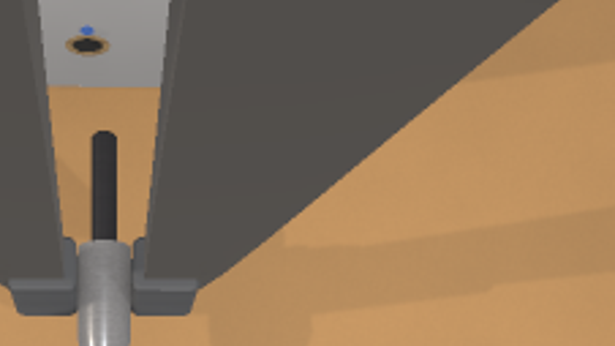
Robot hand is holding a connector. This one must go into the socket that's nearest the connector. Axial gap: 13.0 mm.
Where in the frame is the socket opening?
[87, 45]
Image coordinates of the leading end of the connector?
[104, 134]
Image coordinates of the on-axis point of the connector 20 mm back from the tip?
[104, 260]
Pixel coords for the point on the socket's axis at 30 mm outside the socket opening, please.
[87, 234]
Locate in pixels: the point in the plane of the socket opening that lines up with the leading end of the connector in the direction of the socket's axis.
[104, 54]
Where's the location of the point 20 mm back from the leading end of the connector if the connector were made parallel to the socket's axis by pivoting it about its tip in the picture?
[104, 260]
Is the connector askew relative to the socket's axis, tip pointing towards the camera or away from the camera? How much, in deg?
0.0 degrees
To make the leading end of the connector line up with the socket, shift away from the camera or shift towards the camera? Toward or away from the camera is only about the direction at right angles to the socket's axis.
towards
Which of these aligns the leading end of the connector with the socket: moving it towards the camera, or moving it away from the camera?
towards
